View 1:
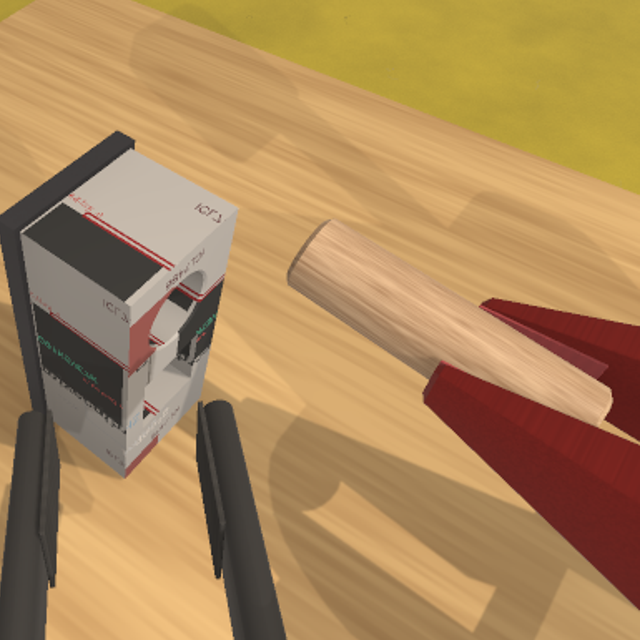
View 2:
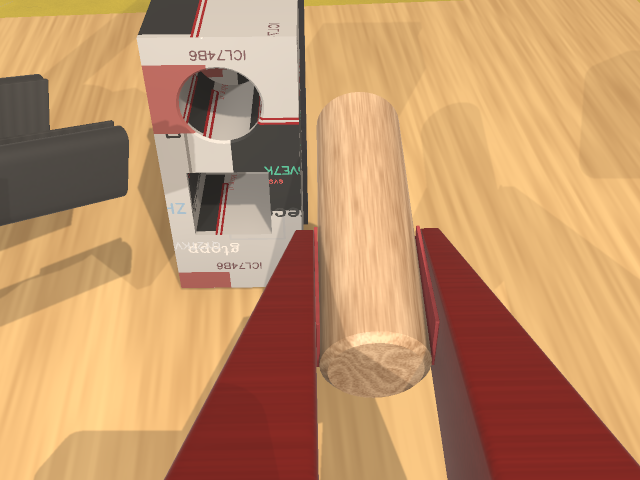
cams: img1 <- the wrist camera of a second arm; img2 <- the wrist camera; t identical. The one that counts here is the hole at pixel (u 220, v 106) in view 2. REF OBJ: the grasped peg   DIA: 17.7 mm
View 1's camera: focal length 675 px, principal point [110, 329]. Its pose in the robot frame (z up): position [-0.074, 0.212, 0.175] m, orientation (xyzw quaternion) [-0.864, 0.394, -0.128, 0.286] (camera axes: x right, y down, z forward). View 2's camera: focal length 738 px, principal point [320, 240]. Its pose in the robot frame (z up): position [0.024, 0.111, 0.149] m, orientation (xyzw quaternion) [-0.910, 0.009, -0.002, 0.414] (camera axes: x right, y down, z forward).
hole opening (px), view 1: [178, 311]
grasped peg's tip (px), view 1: [307, 249]
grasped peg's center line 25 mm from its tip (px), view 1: [405, 313]
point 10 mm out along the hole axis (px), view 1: [216, 336]
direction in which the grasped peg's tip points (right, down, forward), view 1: [-0.75, -0.58, 0.32]
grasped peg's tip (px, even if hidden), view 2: [357, 122]
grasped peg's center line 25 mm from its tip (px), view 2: [363, 202]
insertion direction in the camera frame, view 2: [-0.01, -0.66, 0.75]
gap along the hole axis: 12 mm
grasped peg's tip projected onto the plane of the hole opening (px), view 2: [354, 94]
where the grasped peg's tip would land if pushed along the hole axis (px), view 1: [261, 224]
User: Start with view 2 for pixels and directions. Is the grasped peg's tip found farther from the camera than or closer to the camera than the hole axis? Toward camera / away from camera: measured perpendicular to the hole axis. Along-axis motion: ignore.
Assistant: closer
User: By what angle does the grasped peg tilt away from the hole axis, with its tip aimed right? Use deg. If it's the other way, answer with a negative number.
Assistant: 0
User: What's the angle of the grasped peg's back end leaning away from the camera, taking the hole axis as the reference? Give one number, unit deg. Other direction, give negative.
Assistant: 5
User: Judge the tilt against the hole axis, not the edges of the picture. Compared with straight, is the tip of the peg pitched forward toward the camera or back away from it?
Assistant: The tip is pitched forward toward the camera.
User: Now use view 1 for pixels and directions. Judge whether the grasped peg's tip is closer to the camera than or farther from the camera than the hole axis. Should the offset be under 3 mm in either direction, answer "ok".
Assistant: farther
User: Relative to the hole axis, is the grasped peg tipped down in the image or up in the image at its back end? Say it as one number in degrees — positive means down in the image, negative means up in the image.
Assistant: 3
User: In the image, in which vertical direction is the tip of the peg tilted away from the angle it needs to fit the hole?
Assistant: Up
